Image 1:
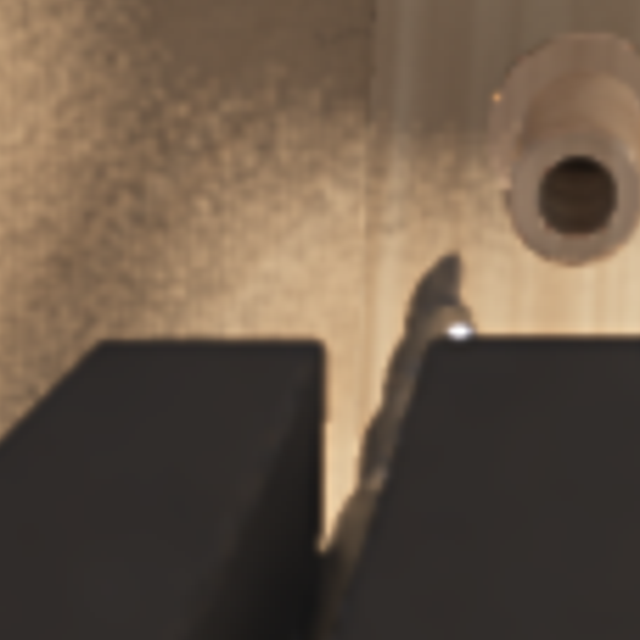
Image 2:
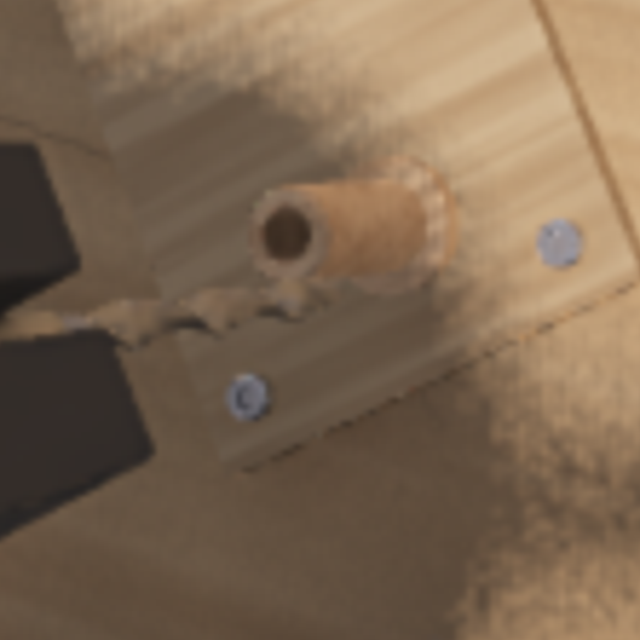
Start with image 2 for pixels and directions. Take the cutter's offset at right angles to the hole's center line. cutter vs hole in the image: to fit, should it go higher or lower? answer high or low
high
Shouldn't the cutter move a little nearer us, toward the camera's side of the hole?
No
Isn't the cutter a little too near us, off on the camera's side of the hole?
Yes
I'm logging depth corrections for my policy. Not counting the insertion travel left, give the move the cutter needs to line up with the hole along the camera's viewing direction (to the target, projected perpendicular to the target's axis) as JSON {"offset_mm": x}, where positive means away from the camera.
{"offset_mm": 5}
